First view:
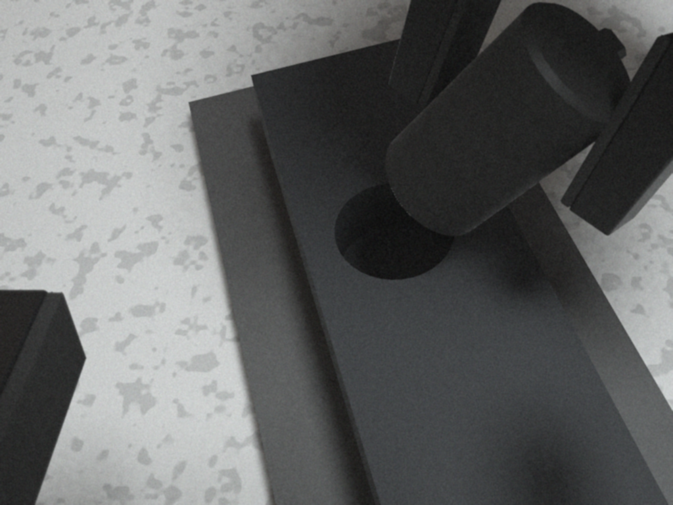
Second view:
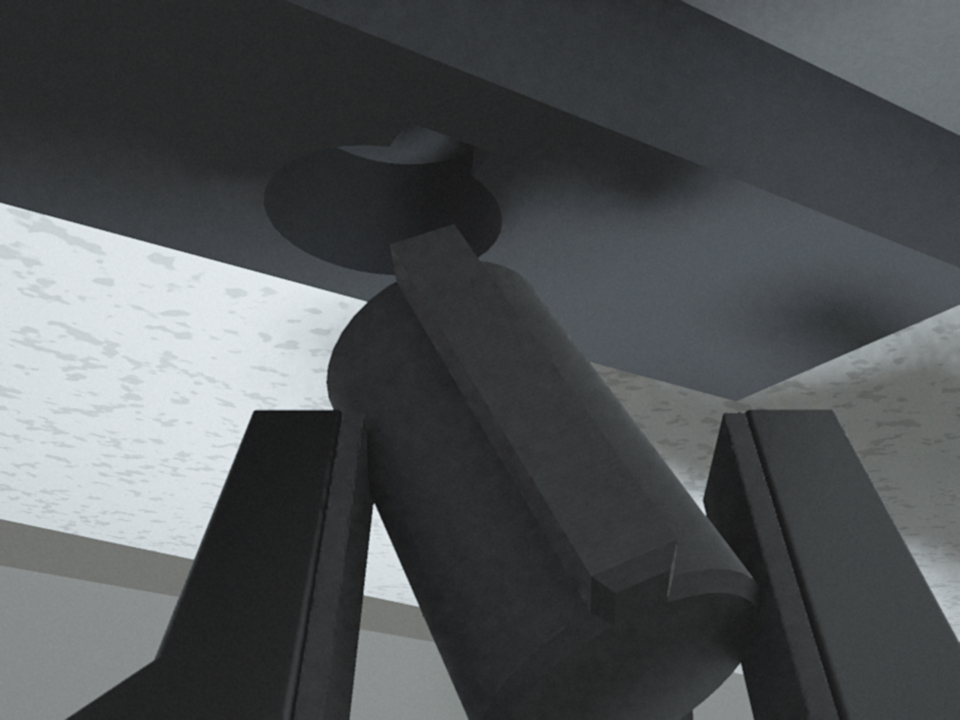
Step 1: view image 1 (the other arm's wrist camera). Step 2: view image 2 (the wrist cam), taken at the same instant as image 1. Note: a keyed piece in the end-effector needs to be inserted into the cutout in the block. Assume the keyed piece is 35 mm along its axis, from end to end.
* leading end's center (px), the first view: x=431, y=185
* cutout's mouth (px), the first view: x=393, y=229
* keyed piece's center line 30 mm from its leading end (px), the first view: x=556, y=79
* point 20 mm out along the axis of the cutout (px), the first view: x=392, y=161
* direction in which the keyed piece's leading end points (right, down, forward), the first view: [-0.50, 0.44, 0.75]
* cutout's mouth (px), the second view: x=384, y=218
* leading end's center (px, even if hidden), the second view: x=436, y=351
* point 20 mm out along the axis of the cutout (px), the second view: x=364, y=404
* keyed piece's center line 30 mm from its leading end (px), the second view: x=595, y=623
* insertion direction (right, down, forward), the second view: [0.05, -0.91, 0.40]
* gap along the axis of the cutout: 16 mm
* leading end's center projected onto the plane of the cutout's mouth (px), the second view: x=446, y=202
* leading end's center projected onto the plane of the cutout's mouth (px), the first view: x=429, y=237

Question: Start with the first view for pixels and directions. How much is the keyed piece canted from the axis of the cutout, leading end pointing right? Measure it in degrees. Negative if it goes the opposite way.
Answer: -34.5

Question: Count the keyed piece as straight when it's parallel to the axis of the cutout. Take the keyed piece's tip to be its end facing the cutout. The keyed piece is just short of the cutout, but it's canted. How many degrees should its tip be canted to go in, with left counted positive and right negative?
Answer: -34.5°

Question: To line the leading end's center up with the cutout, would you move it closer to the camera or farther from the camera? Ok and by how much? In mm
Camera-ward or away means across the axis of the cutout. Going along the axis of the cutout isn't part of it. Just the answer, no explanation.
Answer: farther, 2 mm

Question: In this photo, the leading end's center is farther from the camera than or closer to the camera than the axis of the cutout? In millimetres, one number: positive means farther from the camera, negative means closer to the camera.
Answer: -2

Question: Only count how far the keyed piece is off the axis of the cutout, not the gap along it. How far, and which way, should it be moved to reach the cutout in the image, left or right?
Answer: 7 mm left

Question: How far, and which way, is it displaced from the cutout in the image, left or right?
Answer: 7 mm right

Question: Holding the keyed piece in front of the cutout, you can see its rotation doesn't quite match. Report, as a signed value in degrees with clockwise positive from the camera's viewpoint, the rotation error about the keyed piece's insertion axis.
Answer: -28.1 degrees

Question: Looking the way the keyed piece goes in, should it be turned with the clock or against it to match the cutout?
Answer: With it

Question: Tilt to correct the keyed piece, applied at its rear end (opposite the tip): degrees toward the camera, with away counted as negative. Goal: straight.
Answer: -1.6°

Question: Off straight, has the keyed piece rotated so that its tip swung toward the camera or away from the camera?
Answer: Away from the camera

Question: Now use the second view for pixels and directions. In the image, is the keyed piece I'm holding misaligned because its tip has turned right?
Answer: No

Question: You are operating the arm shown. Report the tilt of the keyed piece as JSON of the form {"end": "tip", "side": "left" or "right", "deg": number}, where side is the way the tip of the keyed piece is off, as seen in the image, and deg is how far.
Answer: {"end": "tip", "side": "left", "deg": 22.9}
